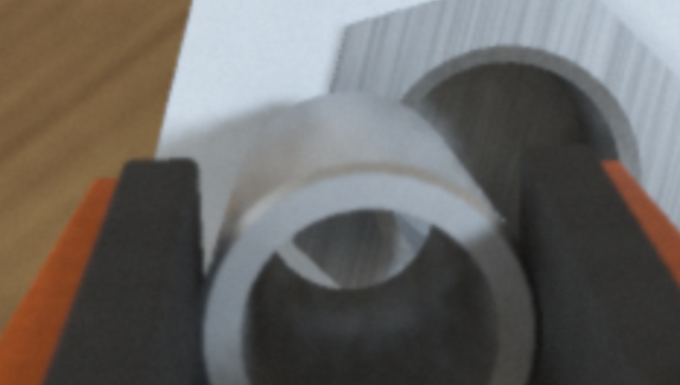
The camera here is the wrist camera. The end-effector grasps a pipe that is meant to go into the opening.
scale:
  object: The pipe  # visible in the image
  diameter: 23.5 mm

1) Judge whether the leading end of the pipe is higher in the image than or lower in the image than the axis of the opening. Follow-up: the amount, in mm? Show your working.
Leading end at (348, 205), opening at (507, 181)
Gap along the axis ≈ 7.1 mm
Pushed straight in, it lands at (346, 194)
Its miss has a component of 11.3 px down in the image
Scale that way ≈ 9.22 px/mm
Offset = 11.3 / 9.22 = 1.2 mm
Answer: 1.2 mm lower
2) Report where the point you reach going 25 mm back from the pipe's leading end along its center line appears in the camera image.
(357, 255)
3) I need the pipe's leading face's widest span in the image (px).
230
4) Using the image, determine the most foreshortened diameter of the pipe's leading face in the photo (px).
225
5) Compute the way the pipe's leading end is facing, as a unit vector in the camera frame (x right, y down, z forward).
[-0.08, -0.10, 0.99]
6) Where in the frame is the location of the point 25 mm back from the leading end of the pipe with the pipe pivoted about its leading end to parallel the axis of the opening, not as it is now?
(357, 255)
